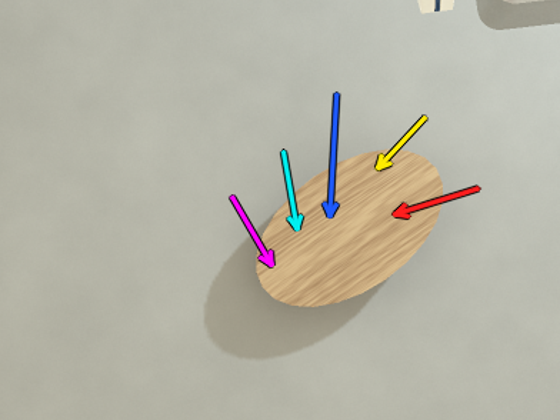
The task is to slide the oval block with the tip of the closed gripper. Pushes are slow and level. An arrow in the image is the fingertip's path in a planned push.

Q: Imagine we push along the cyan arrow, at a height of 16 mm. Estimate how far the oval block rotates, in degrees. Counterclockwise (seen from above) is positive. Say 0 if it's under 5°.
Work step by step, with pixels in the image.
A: The push goes from (283, 152) to (297, 228).
In the image, it goes mostly down.
The center of mass is at (347, 228).
The push's line passes left of the center of mass.
Pushing down, left of the center of mass, turns it counterclockwise.
Answer: 22
